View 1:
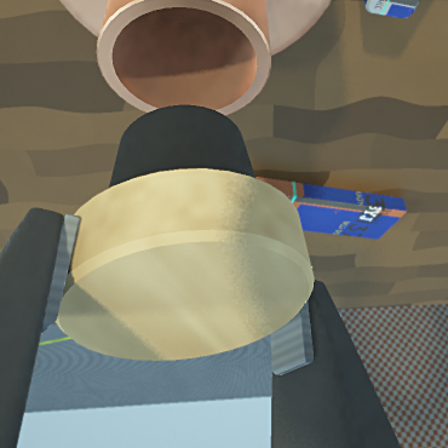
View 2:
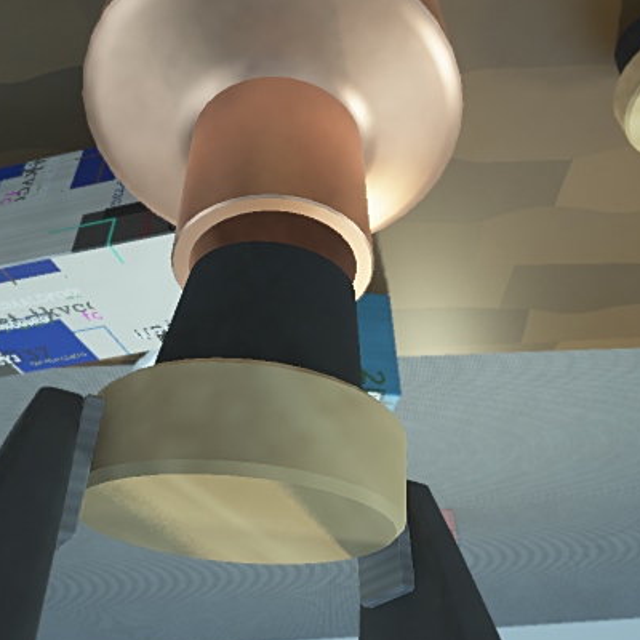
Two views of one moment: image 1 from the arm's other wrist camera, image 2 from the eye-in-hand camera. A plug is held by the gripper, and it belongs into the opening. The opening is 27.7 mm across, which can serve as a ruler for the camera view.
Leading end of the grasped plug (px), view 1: [183, 150]
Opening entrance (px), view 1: [186, 66]
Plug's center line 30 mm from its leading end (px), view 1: [189, 298]
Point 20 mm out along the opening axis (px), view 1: [179, 147]
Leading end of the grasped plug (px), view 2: [273, 293]
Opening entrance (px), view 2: [274, 270]
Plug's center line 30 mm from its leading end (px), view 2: [240, 510]
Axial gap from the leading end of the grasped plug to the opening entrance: 13.0 mm
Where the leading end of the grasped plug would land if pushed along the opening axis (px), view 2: [275, 228]
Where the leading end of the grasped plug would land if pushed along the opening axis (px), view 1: [186, 101]

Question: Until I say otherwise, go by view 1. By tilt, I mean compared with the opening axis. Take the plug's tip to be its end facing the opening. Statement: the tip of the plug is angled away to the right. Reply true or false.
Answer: false

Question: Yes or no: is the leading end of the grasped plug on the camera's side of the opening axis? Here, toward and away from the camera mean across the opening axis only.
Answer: No

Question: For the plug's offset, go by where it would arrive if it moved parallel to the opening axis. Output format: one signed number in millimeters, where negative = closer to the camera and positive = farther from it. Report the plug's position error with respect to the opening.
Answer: 10.0

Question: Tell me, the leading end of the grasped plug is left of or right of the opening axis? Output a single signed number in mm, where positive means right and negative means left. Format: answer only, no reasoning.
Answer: 0.7

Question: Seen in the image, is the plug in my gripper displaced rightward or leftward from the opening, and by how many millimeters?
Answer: Rightward, 0.7 mm

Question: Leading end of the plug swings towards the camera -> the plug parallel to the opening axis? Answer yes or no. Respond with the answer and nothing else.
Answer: Yes

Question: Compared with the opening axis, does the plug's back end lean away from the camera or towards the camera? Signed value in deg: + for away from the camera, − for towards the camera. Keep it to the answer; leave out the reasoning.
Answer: -6
